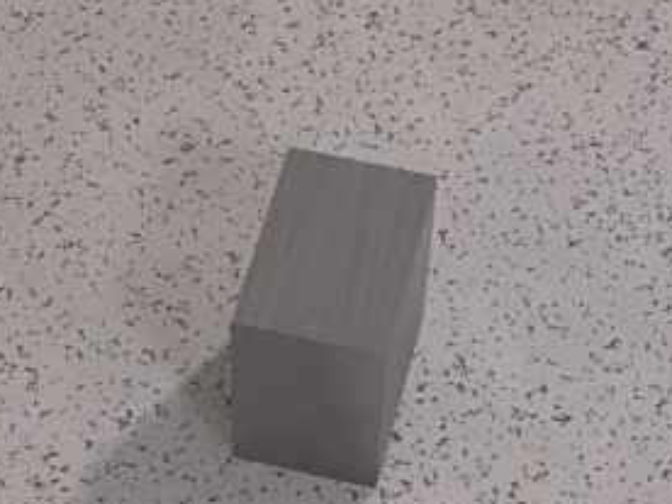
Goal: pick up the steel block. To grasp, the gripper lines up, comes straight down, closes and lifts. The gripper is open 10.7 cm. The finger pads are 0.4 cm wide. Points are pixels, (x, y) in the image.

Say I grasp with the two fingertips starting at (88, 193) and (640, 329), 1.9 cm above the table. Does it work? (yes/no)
yes
